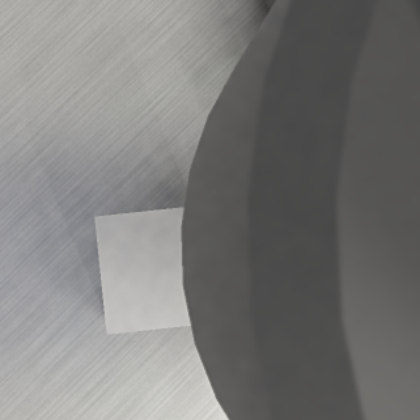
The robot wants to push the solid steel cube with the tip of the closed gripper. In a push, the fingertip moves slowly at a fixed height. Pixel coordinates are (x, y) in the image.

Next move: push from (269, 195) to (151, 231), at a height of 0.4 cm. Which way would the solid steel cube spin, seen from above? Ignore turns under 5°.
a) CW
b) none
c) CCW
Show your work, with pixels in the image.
In the image, it goes mostly left.
The center of mass is at (155, 267).
The push's line passes above the center of mass.
Pushing left, above the center of mass, turns it counterclockwise.
Answer: c
